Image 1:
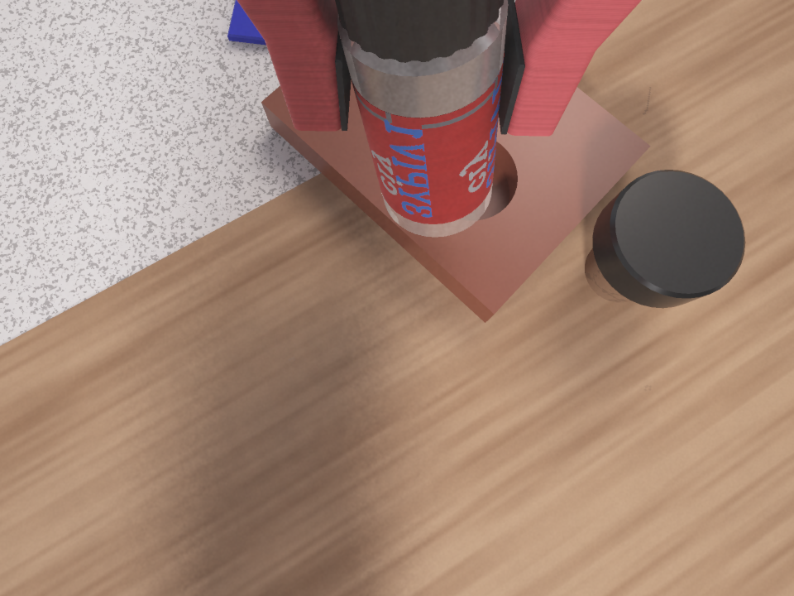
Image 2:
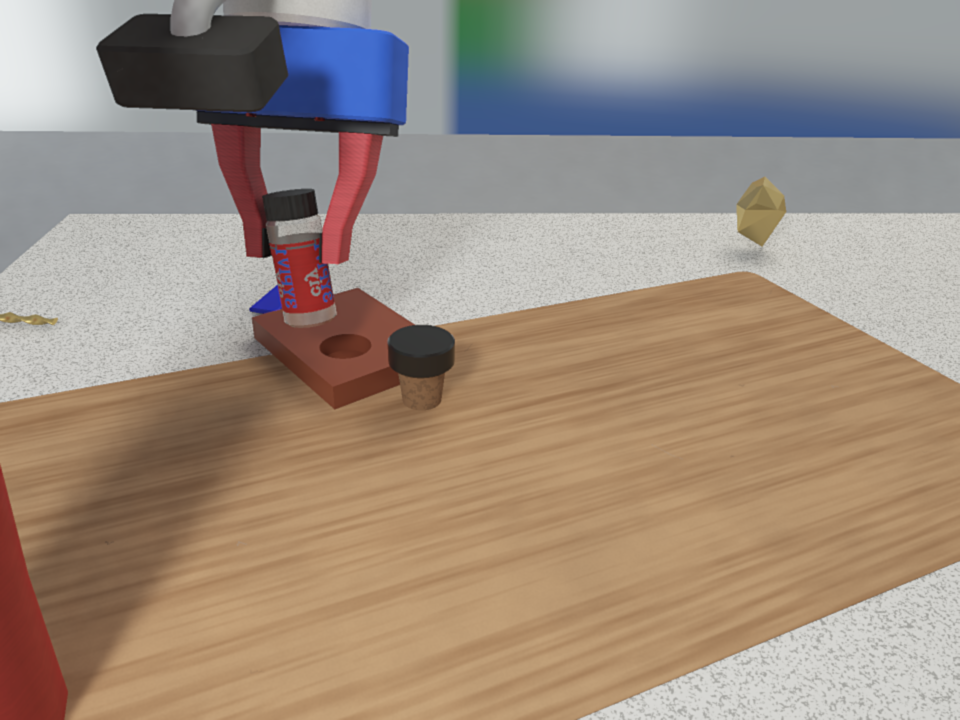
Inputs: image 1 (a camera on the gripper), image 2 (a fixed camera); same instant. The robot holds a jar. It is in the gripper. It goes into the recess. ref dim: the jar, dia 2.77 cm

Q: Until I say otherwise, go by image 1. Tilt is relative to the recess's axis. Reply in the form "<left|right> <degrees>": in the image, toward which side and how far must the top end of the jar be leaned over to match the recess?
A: right 10

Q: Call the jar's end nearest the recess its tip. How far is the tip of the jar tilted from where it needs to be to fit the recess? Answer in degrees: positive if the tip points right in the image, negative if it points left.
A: +10°

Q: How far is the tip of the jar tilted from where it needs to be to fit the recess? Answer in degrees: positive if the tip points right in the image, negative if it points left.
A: +10°

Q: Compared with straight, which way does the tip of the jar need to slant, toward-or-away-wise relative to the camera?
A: Away from the camera

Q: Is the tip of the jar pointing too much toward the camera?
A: Yes

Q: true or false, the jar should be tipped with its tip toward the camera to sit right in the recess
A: false

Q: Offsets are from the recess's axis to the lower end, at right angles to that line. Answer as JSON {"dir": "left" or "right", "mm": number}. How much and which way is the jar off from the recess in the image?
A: {"dir": "left", "mm": 7.6}

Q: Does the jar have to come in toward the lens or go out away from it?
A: out

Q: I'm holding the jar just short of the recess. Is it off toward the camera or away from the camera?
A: It's off toward the camera.
